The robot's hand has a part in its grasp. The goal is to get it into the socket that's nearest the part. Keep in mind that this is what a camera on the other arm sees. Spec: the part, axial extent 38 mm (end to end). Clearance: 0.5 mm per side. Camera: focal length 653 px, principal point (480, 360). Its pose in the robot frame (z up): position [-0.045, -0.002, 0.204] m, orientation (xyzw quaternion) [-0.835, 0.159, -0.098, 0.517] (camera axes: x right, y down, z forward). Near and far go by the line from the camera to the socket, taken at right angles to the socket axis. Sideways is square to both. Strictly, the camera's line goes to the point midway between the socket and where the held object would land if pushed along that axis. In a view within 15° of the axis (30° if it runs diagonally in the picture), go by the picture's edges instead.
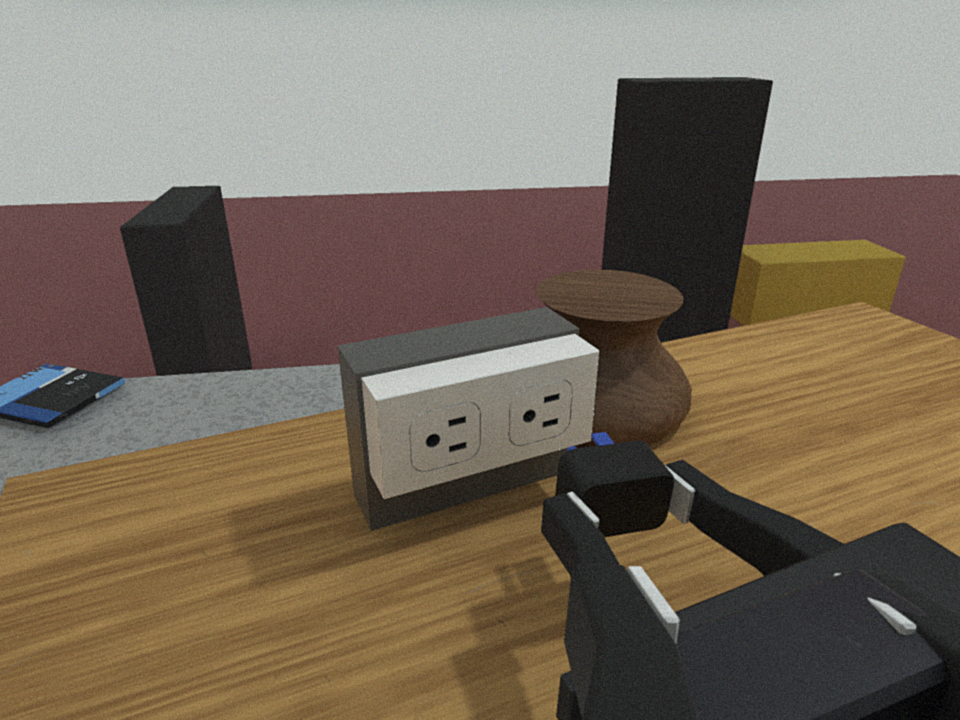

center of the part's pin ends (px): (584, 448)
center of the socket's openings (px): (541, 413)
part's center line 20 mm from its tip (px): (604, 477)
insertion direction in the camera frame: [-0.42, -0.40, 0.81]
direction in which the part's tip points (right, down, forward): [-0.25, -0.45, 0.86]
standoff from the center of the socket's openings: 27.8 mm
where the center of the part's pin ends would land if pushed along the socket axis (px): (550, 416)
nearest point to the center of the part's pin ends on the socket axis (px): (575, 445)
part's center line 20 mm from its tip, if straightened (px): (613, 475)

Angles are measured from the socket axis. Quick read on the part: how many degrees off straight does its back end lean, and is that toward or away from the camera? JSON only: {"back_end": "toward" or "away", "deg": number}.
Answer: {"back_end": "toward", "deg": 6.2}

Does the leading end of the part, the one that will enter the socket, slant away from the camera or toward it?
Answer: away

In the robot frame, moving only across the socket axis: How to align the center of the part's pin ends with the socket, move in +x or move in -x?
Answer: -x

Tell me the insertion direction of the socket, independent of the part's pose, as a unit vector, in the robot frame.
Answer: [-0.06, 1.00, 0.00]

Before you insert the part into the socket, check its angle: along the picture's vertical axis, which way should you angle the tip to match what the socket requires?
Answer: Down

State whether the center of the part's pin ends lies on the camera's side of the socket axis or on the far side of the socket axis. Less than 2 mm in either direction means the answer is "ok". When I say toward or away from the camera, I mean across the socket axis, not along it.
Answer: far side

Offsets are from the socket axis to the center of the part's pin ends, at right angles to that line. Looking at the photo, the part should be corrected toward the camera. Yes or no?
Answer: Yes

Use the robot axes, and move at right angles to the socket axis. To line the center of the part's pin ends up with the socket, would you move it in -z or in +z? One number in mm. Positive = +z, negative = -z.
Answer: 2.8

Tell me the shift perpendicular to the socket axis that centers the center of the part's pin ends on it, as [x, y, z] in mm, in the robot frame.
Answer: [-4.8, -0.3, 2.8]
